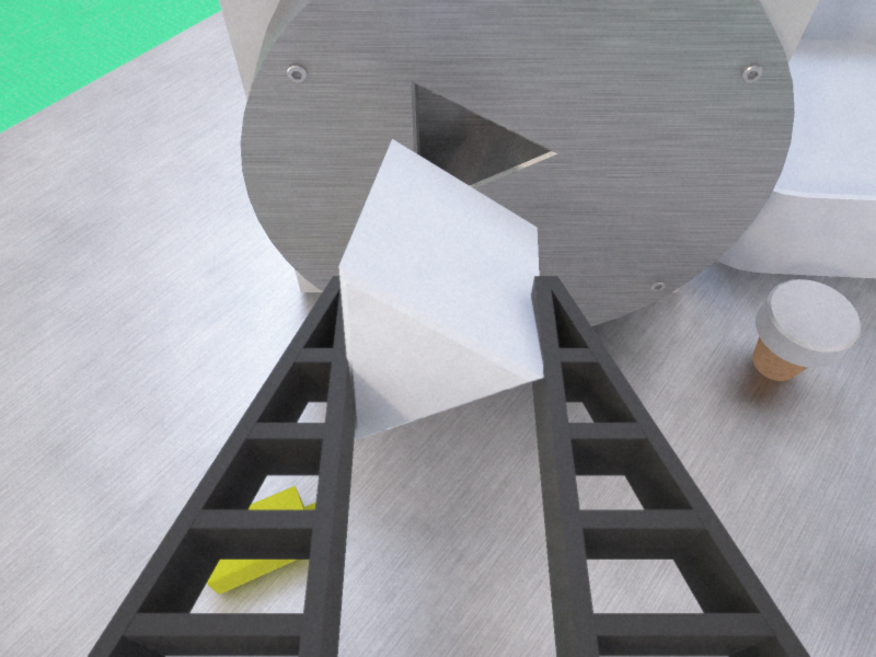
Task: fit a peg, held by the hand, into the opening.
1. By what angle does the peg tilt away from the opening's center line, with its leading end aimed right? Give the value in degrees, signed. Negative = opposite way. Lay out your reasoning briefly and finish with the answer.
Leading end at [441, 219]
50 mm back along its center line: [414, 352]
If it were straight, that would be at [442, 409]
The difference has a component of 24.4 px left
At about 5.45 px/mm, that's 24.4 / 5.45 = 4.5 mm
Its back end leans asin(4.5 / 50) = 5° that way, so its leading end points right
Final answer: +5
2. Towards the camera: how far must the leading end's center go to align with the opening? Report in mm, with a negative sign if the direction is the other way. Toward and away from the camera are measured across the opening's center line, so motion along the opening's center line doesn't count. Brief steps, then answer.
Leading end at [441, 219], opening at [461, 153]
Gap along the axis ≈ 29.0 mm
Pushed straight in, it lands at [441, 137]
Its miss has a component of 16.4 px towards the camera
Scale that way ≈ 3.02 px/mm
Offset = 16.4 / 3.02 = 5.4 mm
Final answer: -5.4
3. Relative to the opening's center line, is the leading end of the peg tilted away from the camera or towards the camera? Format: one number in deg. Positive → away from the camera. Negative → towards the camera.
+19
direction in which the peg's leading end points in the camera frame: [0.10, -0.60, 0.80]
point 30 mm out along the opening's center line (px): [464, 237]
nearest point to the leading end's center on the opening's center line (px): [464, 234]
